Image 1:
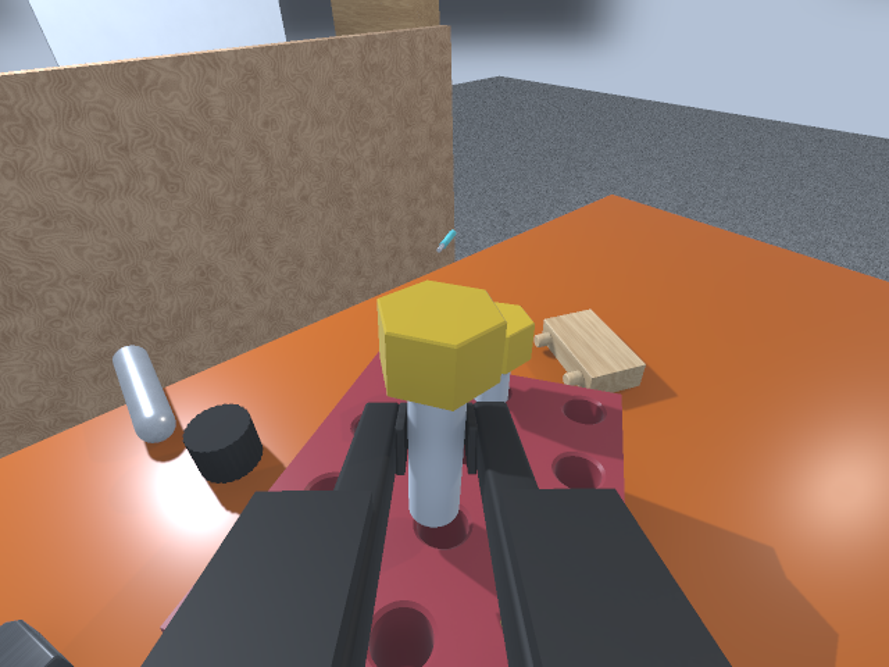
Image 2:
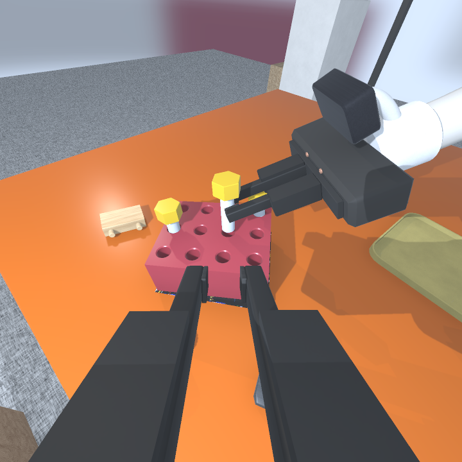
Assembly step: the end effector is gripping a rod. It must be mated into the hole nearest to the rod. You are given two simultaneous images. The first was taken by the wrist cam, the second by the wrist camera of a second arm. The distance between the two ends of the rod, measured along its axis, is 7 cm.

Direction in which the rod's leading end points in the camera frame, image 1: [-0.03, 0.84, 0.54]

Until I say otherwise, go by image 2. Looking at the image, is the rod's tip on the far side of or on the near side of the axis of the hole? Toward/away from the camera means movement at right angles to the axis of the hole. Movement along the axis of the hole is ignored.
Near side

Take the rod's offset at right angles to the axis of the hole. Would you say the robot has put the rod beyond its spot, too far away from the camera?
No
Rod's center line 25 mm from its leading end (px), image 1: (435, 449)
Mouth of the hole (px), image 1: (442, 523)
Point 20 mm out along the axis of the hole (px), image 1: (443, 478)
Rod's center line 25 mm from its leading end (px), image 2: (227, 212)

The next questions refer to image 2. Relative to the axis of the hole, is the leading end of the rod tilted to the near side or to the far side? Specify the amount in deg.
2° to the near side

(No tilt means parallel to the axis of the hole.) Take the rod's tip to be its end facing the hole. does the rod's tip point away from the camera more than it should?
no
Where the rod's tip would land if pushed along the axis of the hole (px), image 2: (228, 233)
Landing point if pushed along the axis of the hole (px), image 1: (434, 523)
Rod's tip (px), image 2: (228, 228)

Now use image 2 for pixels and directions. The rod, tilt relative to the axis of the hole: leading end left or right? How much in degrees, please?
2° left

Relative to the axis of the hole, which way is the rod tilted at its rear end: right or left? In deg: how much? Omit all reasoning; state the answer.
2° right
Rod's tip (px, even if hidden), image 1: (434, 507)
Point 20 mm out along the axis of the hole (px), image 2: (227, 219)
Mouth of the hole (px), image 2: (228, 231)
